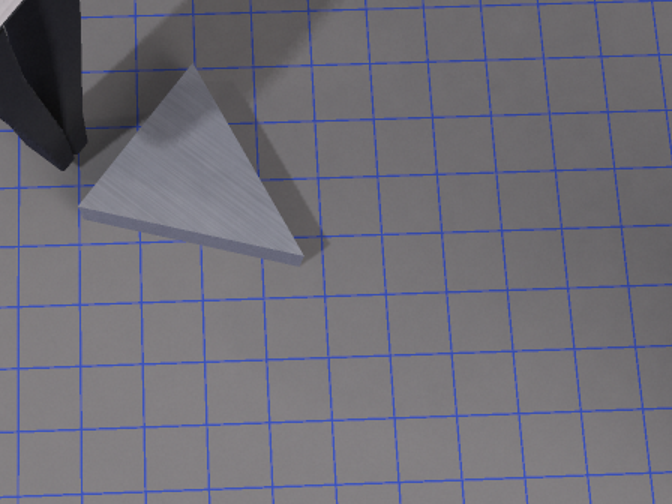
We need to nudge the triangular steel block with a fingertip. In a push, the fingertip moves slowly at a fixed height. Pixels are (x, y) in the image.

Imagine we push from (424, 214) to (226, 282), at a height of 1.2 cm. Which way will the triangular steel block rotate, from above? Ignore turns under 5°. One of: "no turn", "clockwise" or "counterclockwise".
clockwise
